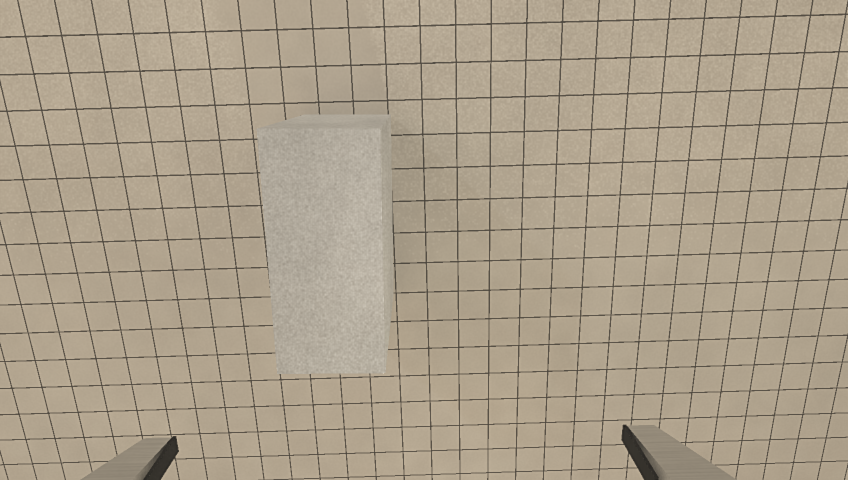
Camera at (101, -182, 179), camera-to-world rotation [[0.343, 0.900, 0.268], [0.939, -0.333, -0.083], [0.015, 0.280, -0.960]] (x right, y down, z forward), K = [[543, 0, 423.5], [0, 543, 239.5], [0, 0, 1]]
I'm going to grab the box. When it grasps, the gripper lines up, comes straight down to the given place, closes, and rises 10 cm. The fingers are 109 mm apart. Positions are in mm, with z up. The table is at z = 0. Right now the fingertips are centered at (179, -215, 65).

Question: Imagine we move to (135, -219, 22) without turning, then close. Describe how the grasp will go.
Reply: It's held firmly, and lifts cleanly.

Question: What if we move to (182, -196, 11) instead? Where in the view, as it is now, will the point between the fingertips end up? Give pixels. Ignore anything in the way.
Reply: (459, 330)

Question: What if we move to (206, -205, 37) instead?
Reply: (465, 442)

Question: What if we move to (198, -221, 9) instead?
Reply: (407, 389)

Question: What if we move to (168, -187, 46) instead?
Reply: (486, 331)

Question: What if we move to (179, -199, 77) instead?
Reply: (464, 452)
